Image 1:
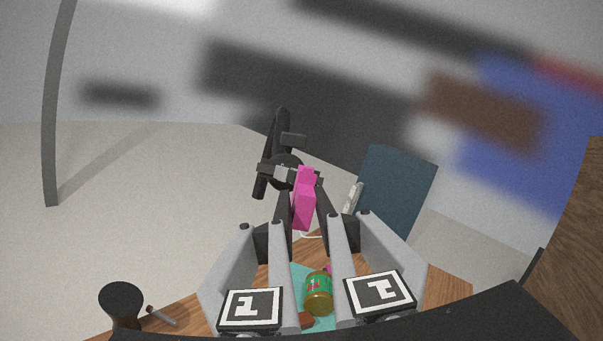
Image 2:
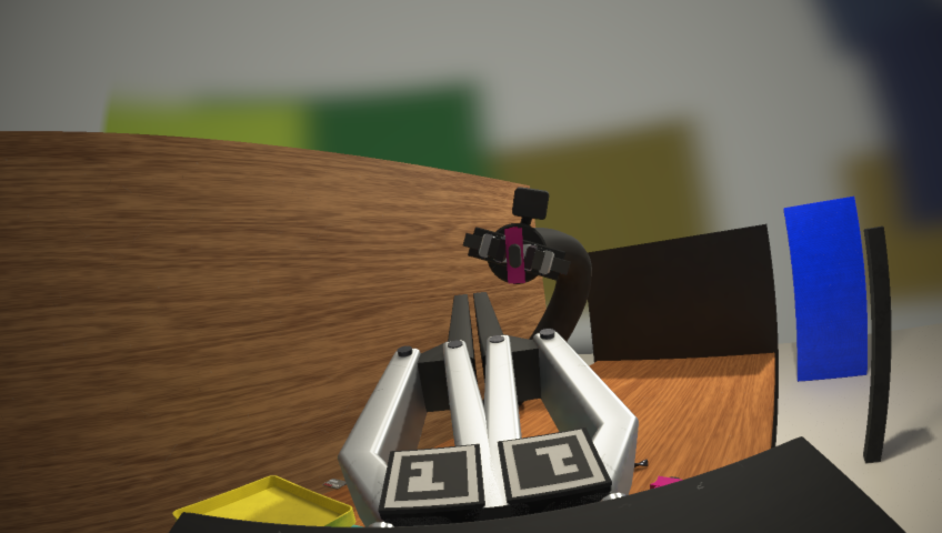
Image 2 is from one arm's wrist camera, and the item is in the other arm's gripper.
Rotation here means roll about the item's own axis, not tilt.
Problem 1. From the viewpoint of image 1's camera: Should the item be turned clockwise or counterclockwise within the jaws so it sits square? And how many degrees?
Counterclockwise, 19°
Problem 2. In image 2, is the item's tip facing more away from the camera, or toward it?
Toward
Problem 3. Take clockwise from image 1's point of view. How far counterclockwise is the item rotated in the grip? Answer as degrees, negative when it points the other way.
-19
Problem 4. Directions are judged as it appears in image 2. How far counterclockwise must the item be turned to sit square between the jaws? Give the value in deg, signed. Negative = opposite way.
-19
